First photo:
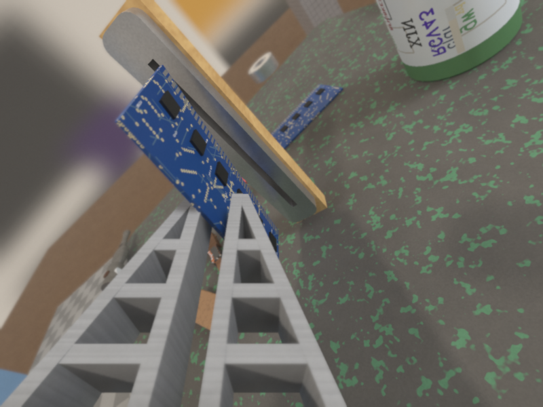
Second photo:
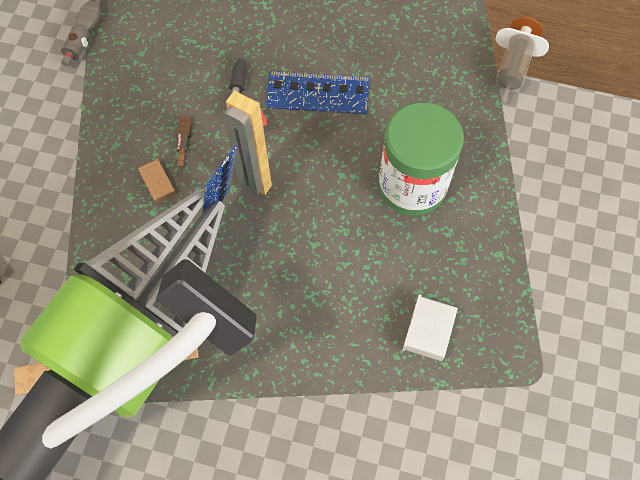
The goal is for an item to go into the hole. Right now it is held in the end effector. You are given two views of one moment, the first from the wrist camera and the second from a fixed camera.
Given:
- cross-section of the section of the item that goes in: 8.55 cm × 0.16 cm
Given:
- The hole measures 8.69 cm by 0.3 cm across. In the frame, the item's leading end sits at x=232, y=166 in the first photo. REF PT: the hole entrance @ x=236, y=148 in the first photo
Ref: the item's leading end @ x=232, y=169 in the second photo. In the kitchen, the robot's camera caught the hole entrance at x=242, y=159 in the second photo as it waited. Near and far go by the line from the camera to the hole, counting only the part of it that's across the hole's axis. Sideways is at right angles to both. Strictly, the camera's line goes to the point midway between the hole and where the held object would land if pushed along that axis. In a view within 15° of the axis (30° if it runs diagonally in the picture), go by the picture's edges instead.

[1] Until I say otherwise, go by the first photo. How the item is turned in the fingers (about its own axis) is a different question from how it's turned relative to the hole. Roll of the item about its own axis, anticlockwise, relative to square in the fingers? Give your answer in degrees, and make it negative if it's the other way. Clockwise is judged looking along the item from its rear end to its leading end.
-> +26
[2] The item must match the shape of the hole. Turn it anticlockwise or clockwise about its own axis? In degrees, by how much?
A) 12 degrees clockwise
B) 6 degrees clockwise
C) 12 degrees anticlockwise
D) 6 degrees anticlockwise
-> C
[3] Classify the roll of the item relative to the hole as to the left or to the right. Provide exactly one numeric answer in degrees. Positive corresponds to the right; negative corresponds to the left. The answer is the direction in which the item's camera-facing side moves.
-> +12
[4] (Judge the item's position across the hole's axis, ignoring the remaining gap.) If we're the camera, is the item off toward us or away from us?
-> away from us
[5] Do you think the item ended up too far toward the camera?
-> No
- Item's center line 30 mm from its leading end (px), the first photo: x=223, y=220
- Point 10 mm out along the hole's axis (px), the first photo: x=235, y=161
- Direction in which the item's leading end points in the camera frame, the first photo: [0.00, -0.69, 0.72]
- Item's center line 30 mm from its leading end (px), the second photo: x=208, y=201
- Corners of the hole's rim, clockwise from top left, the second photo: x=234, y=128, x=237, y=130, x=249, y=186, x=246, y=185
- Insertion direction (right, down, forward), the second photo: [0.51, -0.80, 0.32]
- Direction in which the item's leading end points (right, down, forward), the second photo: [0.52, -0.79, 0.33]
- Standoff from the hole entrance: 1.00 cm
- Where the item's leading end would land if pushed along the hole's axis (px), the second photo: x=239, y=158
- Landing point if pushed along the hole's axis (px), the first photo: x=233, y=152
